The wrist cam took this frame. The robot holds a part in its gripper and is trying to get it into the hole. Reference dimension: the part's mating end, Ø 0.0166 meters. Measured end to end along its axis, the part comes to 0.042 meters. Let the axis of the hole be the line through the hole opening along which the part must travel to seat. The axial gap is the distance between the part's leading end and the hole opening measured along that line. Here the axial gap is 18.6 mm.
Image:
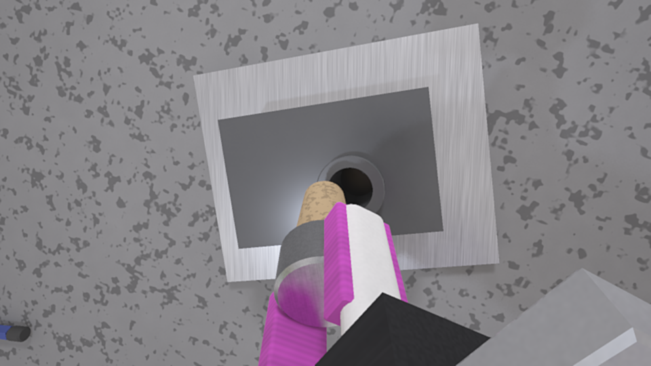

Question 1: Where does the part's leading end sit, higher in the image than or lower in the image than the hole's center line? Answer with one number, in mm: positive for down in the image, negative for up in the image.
0.2
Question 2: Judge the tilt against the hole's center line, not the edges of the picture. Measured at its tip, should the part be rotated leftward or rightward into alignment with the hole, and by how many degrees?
Rightward, 9°
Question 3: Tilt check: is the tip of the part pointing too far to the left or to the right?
left
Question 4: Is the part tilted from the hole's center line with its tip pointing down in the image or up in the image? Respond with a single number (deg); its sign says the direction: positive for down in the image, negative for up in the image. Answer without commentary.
-24
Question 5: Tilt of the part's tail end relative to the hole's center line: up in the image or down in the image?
Down
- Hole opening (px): [349, 190]
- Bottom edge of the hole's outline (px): [349, 212]
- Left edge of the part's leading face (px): [304, 199]
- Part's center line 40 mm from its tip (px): [323, 291]
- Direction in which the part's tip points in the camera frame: [0.00, -0.51, 0.86]
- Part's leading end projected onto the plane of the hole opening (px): [332, 190]
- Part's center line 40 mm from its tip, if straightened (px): [293, 227]
